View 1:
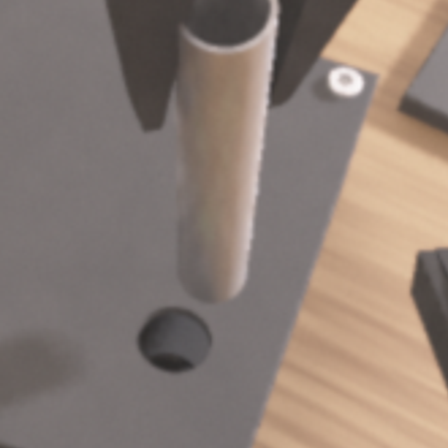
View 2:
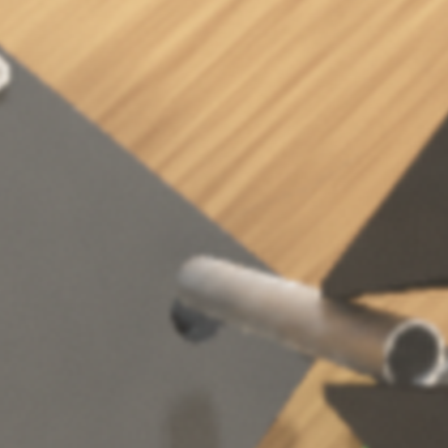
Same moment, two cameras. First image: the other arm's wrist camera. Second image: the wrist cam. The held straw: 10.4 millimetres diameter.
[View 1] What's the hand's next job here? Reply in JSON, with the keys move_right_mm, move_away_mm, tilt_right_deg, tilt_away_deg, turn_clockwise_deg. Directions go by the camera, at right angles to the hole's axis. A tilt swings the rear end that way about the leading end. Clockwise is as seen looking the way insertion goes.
{"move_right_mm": -3.9, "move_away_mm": -6.0, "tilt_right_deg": 3, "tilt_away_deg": 10, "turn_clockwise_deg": 0}
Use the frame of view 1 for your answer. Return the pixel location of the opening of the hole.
(174,339)
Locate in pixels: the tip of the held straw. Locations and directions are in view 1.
(211,271)
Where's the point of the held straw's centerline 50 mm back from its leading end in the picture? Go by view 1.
(220,115)
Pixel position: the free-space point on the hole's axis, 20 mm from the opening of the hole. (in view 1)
(184,276)
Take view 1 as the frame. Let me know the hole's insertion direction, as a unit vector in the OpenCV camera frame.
[0.01, 0.51, 0.86]
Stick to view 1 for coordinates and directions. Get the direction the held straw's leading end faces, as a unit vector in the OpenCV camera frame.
[0.10, 0.37, 0.92]
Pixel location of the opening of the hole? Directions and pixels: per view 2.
(199,314)
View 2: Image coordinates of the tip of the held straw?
(201,283)
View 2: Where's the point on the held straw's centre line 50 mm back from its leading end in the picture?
(333,328)
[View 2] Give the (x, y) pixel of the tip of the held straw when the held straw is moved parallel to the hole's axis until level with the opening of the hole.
(182,283)
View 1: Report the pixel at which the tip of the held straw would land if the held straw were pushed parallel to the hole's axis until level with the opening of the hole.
(204,311)
